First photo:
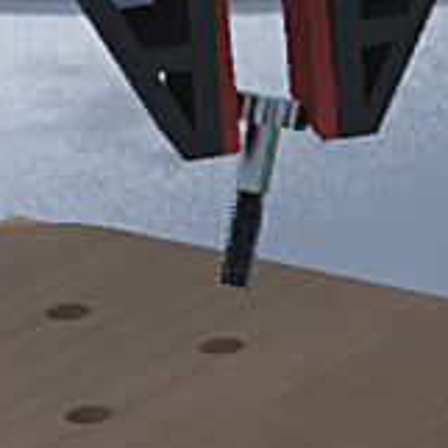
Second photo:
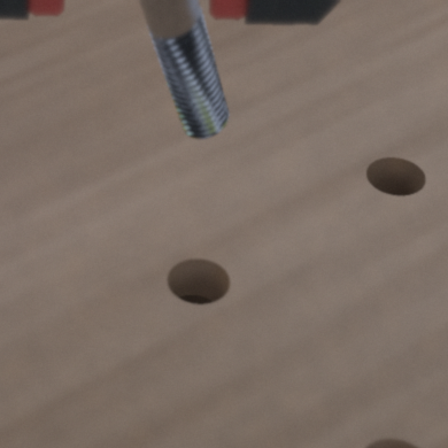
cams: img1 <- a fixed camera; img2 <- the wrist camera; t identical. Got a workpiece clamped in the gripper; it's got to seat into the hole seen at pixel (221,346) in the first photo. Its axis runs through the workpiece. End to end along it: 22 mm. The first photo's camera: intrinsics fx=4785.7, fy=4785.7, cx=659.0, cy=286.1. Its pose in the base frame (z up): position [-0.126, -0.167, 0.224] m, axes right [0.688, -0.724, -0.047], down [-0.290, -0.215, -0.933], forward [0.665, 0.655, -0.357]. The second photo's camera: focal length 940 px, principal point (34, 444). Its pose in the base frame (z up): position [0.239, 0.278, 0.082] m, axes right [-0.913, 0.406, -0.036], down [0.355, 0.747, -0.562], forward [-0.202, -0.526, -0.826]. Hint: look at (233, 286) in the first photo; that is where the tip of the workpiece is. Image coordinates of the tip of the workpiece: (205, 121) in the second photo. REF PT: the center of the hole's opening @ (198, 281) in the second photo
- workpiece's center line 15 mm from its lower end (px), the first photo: (258, 156)
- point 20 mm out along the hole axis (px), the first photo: (207, 182)
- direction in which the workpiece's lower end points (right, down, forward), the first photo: [-0.19, 0.98, 0.07]
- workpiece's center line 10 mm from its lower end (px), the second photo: (177, 29)
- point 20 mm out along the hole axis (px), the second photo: (230, 74)
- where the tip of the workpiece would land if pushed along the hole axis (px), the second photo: (193, 215)
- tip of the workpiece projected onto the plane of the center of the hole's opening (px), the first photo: (240, 369)
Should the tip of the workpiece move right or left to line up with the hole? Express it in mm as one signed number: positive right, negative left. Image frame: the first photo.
-1.9
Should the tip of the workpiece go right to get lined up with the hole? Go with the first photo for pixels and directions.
no
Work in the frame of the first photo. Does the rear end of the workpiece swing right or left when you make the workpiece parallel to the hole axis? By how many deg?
16 degrees left
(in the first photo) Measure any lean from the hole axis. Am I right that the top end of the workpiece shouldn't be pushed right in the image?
Yes
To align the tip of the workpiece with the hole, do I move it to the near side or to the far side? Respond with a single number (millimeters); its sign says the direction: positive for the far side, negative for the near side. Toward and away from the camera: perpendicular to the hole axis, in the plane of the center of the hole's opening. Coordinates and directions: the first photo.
7.9
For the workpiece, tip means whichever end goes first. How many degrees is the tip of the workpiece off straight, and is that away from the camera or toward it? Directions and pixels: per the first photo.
15°, toward the camera
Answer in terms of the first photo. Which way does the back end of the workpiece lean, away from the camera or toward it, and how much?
Away from the camera, 15 degrees.
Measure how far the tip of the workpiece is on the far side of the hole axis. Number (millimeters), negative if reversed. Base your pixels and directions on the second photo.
8.1
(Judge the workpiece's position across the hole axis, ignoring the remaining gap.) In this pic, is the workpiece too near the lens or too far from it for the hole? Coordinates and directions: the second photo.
Too far
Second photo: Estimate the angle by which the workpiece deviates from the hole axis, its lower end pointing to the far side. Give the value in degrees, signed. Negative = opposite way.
14
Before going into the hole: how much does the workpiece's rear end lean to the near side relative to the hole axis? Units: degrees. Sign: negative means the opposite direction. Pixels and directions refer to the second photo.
14
